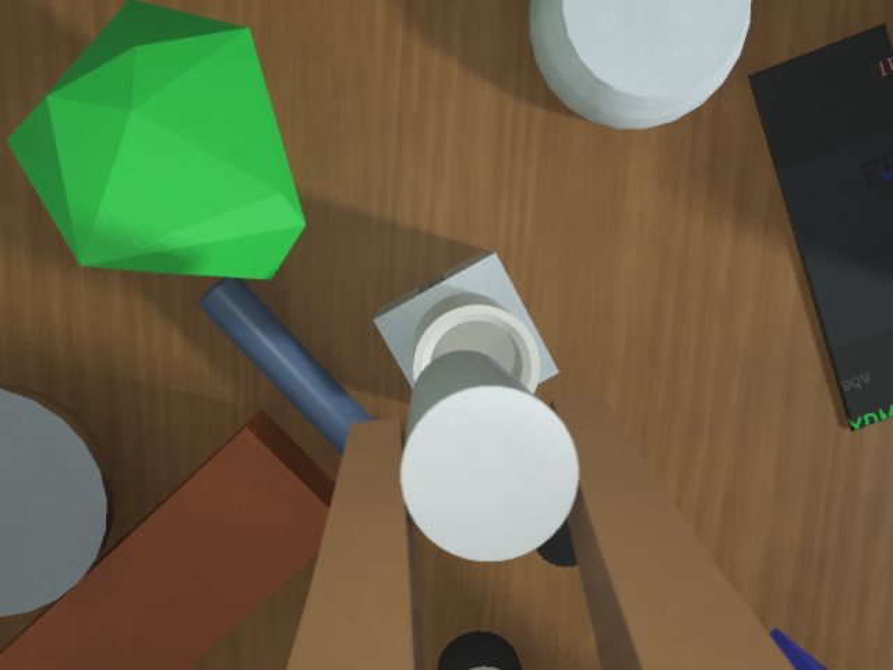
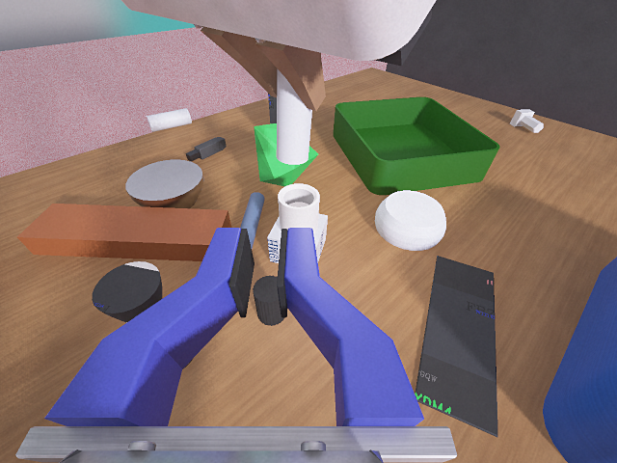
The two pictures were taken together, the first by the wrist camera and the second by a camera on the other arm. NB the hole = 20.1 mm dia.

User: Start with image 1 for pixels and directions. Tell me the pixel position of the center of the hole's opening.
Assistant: [476, 368]
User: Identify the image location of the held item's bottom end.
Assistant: [464, 403]
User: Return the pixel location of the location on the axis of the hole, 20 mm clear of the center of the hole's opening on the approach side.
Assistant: [486, 389]
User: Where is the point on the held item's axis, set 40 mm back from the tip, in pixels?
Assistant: [483, 456]
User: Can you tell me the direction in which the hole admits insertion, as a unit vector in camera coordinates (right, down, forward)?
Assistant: [-0.05, -0.15, 0.99]
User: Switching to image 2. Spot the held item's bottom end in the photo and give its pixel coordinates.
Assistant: [292, 157]
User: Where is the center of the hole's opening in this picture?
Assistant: [298, 195]
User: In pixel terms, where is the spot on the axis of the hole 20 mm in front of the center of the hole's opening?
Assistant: [298, 169]
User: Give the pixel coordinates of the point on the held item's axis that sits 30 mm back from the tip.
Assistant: [294, 104]
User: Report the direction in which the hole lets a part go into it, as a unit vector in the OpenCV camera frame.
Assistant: [-0.02, 0.72, 0.70]
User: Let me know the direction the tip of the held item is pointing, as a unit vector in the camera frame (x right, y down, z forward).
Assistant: [-0.08, 0.77, 0.64]
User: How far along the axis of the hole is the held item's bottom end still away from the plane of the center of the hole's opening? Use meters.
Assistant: 0.027 m
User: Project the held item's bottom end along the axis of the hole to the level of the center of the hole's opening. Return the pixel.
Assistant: [293, 193]
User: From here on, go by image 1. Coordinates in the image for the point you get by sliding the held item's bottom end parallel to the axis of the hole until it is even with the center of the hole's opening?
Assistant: [455, 372]
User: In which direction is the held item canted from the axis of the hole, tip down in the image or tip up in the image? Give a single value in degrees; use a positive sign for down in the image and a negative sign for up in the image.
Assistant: 5
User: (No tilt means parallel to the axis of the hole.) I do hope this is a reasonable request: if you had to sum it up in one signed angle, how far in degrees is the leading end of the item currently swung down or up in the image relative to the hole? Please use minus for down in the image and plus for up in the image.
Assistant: -5°
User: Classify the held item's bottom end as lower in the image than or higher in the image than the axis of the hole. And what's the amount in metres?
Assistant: Lower, 0.001 m
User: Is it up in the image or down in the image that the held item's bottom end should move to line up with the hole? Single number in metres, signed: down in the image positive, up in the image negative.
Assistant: -0.001
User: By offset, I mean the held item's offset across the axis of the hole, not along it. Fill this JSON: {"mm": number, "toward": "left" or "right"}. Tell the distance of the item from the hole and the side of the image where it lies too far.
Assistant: {"mm": 5, "toward": "left"}
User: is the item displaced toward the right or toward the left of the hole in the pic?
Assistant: toward the left
